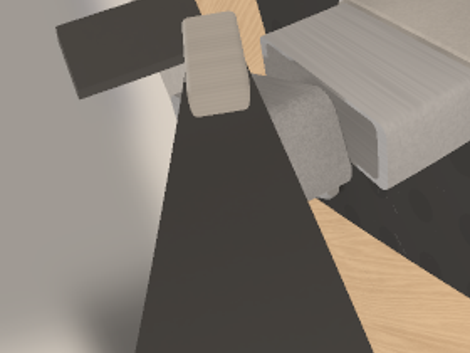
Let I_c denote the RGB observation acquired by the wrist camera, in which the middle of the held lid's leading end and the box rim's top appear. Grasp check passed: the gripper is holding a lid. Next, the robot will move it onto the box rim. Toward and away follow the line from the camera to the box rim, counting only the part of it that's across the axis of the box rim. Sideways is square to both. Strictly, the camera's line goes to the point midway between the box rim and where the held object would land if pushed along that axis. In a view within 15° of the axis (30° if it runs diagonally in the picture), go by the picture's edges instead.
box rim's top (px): (317, 105)
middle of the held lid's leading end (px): (286, 119)
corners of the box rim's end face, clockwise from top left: (258, 33), (386, 128), (388, 194), (268, 88)
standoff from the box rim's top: 0 mm
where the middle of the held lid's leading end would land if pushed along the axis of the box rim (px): (288, 118)
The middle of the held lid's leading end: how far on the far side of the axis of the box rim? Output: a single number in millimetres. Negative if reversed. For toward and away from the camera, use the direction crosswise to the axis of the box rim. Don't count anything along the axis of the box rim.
+19
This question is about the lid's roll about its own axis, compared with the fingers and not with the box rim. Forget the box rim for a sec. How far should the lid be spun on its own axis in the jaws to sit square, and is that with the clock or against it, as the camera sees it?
28 degrees with the clock
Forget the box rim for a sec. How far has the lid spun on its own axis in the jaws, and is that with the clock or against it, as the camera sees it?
28 degrees against the clock
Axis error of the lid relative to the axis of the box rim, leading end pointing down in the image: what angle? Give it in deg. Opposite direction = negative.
0
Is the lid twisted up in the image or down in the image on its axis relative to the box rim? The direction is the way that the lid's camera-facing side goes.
up
